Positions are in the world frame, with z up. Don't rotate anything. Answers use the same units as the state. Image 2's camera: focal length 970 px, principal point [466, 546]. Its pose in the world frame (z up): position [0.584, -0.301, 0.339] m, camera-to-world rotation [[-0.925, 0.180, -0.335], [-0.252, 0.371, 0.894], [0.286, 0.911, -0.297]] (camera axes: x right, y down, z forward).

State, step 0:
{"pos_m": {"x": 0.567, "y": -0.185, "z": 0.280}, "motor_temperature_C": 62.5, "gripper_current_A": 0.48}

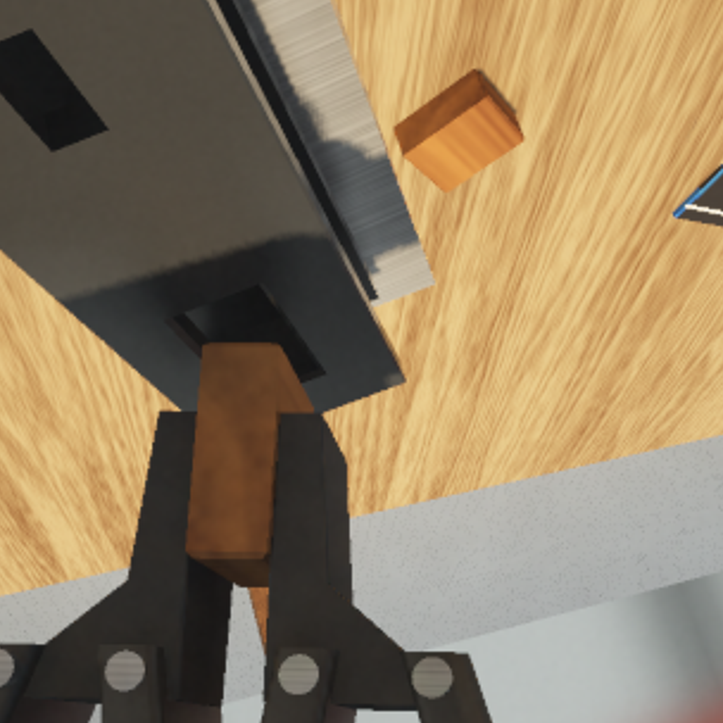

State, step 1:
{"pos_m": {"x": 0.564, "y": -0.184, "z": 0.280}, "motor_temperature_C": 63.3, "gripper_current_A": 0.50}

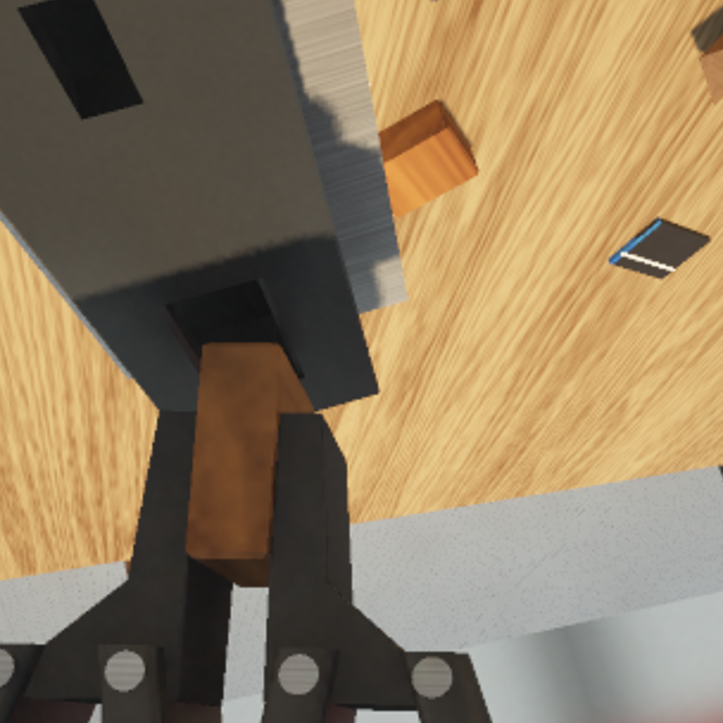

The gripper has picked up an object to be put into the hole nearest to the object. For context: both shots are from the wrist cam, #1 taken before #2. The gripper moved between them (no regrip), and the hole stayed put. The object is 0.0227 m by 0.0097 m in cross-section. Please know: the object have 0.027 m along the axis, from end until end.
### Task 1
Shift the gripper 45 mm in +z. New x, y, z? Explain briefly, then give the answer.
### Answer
Now at {"x": 0.564, "y": -0.184, "z": 0.280}
Move by {"x": 0.000, "y": 0.000, "z": 0.045}
x: 0.564 + 0.000 = 0.564
y: -0.184 + 0.000 = -0.184
z: 0.280 + 0.045 = 0.325
Answer: {"x": 0.564, "y": -0.184, "z": 0.325}

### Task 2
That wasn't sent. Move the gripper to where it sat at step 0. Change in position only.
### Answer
{"x": 0.003, "y": -0.001, "z": 0.000}
